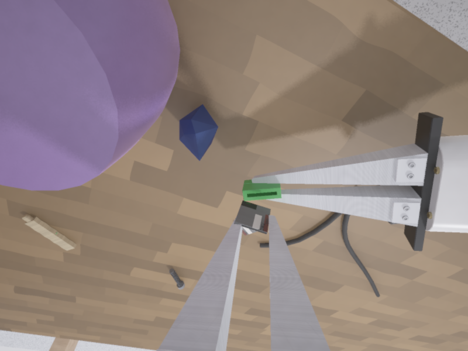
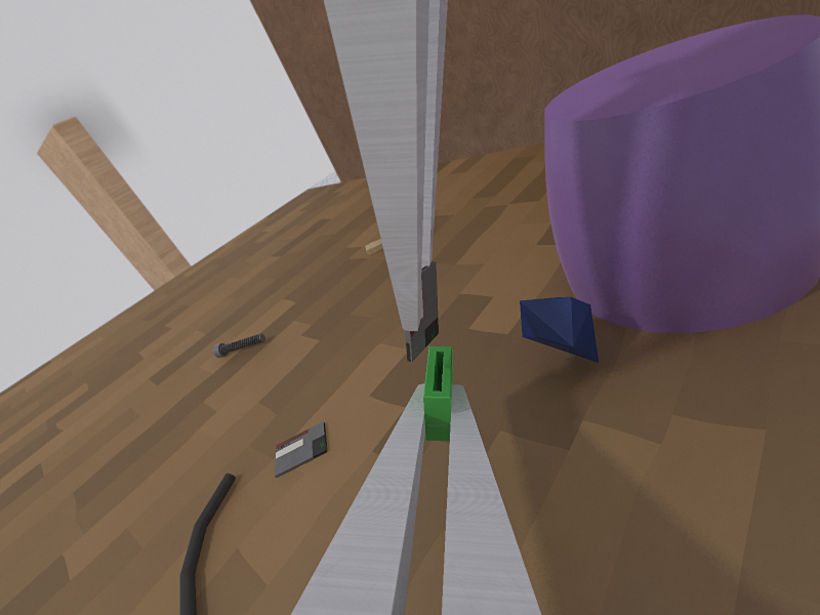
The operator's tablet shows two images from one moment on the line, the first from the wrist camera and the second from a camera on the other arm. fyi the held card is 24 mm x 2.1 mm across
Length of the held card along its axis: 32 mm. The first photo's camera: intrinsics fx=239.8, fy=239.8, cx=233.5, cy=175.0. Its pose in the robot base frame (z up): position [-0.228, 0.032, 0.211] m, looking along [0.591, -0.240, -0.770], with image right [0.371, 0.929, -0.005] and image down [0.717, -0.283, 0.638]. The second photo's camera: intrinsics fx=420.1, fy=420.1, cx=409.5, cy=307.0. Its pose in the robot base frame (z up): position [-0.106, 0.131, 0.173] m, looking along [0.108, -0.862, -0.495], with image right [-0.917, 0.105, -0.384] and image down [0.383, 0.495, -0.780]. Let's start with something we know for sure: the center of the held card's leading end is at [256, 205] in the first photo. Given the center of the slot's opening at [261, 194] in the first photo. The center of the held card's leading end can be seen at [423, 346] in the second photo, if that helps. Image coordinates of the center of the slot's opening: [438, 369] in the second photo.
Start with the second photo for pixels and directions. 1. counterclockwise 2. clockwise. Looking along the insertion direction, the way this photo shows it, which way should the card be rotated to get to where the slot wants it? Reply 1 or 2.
1
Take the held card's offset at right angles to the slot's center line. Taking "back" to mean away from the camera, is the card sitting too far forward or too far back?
too far back
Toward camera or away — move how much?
5.5 mm toward the camera.
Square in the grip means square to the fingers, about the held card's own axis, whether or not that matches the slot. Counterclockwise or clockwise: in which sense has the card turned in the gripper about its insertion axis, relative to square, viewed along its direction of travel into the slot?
Clockwise
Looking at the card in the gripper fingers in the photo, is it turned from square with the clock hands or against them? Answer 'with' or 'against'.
with
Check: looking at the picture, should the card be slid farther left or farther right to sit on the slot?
Farther right
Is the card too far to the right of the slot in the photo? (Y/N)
N
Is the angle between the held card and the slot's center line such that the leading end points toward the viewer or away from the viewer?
toward
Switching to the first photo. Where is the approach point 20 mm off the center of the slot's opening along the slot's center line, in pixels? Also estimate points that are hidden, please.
[261, 206]
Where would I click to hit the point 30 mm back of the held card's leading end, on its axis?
[250, 226]
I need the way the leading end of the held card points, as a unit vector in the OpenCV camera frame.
[0.21, -0.38, 0.90]
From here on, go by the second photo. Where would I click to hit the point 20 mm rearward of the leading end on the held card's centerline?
[421, 301]
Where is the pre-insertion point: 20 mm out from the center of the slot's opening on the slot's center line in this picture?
[437, 327]
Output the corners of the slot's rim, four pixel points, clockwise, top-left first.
[436, 350], [443, 350], [441, 390], [433, 390]
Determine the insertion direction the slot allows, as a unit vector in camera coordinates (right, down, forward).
[0.07, 0.86, 0.50]
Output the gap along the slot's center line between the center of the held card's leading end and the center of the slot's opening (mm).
7.4 mm
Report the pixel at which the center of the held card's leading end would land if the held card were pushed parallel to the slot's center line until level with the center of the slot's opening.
[424, 361]
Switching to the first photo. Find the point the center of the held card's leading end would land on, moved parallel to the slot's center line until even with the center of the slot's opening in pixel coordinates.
[256, 201]
